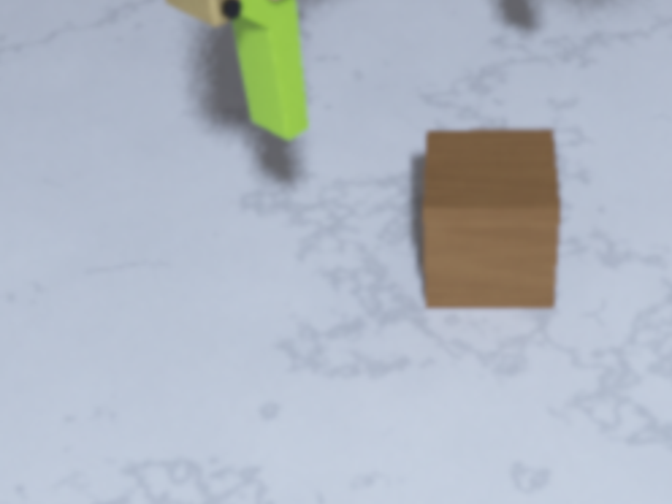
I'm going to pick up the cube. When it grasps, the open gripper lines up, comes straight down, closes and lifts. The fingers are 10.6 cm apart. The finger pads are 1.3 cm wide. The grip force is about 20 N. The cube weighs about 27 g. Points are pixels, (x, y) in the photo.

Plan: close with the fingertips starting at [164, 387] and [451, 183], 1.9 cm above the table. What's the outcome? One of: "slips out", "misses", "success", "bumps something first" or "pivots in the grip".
bumps something first
